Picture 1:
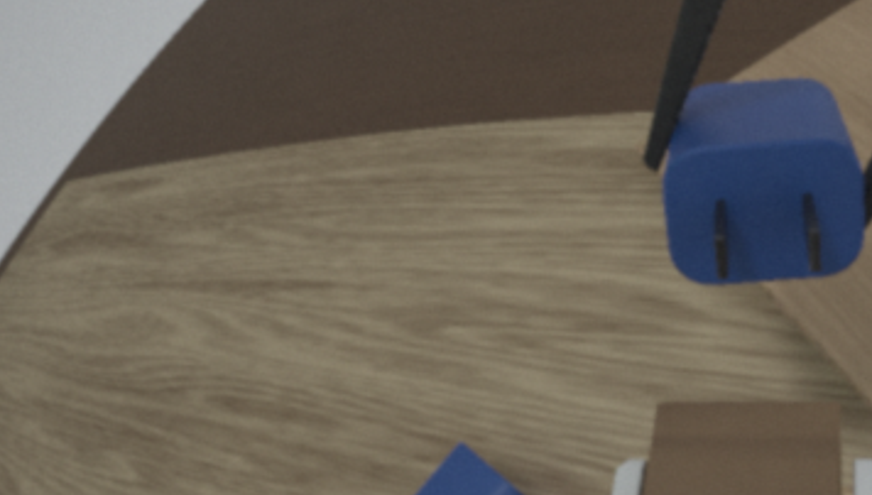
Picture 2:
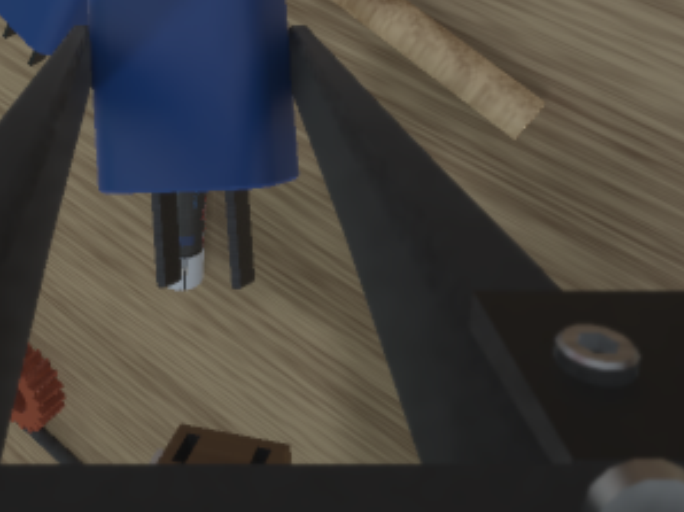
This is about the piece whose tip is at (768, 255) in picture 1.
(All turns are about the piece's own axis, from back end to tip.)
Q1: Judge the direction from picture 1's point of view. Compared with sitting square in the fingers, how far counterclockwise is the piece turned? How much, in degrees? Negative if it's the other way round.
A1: 25
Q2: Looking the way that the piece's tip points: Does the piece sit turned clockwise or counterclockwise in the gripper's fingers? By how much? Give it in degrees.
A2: clockwise, 25°
